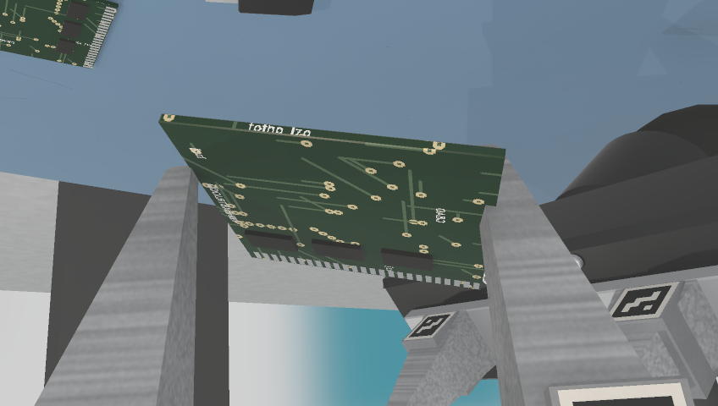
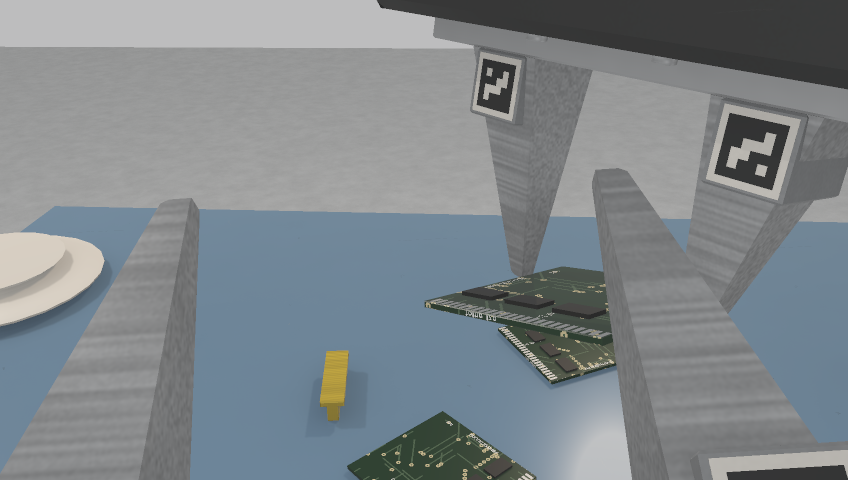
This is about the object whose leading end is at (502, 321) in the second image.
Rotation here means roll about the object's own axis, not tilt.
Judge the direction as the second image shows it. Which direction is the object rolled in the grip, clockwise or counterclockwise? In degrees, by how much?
14° counterclockwise
